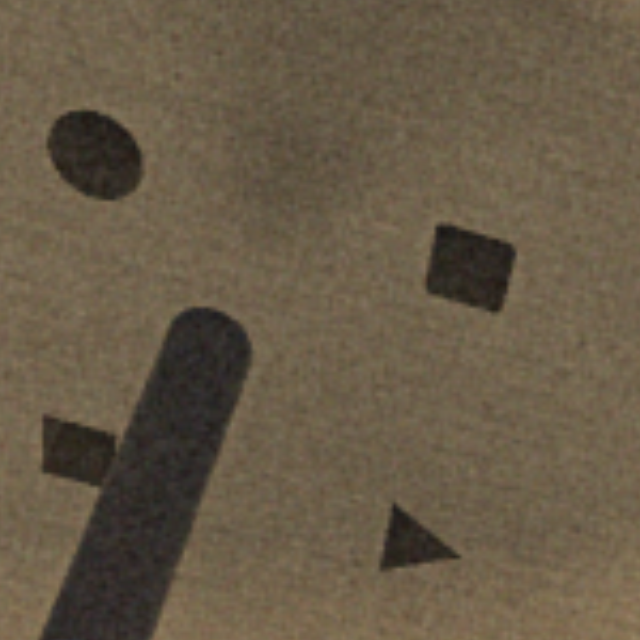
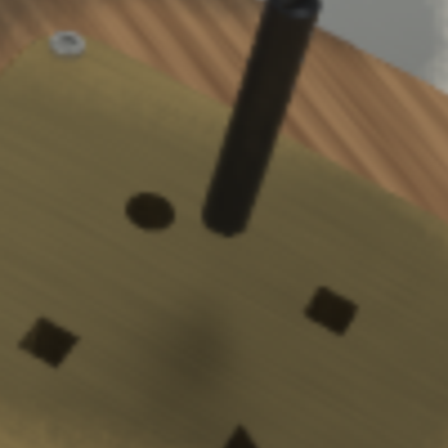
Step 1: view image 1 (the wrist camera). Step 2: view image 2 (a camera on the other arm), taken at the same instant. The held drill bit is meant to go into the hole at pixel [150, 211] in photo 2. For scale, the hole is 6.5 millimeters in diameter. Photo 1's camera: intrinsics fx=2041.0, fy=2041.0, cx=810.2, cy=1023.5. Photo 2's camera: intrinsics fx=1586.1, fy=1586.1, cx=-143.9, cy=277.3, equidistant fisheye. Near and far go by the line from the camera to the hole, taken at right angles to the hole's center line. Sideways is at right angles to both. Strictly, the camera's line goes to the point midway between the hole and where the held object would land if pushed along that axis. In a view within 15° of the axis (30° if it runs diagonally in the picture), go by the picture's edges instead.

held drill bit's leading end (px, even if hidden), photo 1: [212, 341]
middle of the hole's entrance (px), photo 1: [95, 155]
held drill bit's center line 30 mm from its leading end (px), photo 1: [105, 617]
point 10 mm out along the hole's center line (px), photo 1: [58, 230]
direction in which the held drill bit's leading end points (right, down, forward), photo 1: [0.03, -0.77, 0.64]
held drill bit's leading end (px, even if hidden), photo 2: [223, 220]
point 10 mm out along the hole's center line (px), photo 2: [165, 158]
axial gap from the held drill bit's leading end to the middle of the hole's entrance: 10.3 mm
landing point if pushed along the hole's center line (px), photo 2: [205, 274]
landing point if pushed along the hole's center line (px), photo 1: [242, 262]
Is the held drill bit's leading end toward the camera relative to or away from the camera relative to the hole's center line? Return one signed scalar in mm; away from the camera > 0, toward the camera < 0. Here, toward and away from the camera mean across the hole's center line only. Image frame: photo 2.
-7.4
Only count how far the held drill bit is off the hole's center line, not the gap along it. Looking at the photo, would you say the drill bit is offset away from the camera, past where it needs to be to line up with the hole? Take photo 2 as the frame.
No
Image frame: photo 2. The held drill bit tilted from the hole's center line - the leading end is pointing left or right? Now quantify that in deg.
0°
